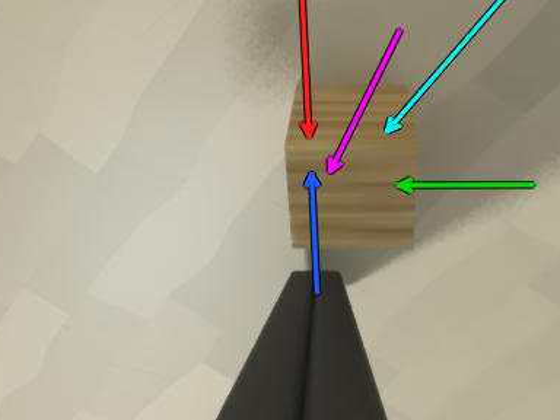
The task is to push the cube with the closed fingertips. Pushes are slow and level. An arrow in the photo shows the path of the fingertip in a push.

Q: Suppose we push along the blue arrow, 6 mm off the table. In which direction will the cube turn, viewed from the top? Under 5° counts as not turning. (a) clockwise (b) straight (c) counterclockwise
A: a
